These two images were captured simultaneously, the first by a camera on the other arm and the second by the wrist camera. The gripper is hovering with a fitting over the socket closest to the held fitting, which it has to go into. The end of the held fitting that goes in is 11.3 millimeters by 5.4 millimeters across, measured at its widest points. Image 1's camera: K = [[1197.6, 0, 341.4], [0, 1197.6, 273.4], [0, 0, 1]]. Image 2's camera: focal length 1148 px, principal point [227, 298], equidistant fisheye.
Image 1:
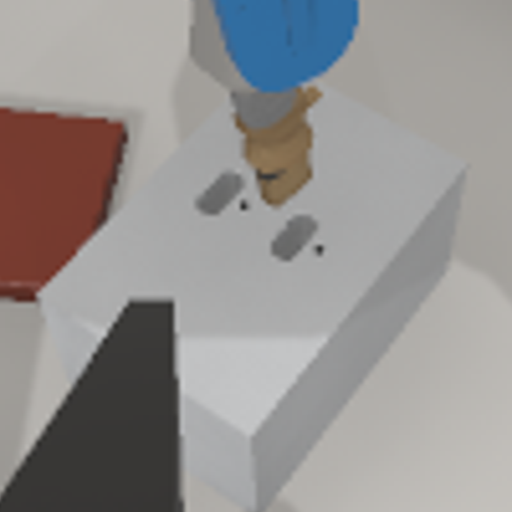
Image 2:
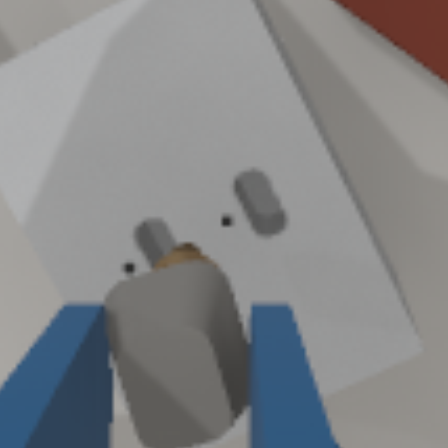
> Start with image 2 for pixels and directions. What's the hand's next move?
Tilt the fitting's back end 6.1° farther from the camera, pivoting on its tip. Roll it 11.0° counterclockwise, as seen from its back end. Shift the fitting 5.7 mm left. Then slide it straight in.

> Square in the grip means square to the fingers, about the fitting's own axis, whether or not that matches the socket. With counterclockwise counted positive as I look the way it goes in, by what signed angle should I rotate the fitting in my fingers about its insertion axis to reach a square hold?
-15.9°
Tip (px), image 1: [286, 186]
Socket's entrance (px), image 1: [293, 235]
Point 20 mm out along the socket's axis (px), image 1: [293, 176]
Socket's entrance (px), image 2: [161, 252]
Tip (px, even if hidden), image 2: [191, 277]
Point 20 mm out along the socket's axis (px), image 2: [150, 290]
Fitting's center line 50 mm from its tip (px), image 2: [178, 364]
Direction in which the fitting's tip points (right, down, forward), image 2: [0.00, -0.22, 0.98]
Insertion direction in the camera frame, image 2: [0.03, -0.32, 0.95]
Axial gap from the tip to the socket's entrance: 9.1 mm
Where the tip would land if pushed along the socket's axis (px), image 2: [194, 260]
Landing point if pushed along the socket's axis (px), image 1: [287, 212]

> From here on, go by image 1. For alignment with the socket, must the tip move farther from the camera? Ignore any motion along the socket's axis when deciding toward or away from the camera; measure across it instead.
No
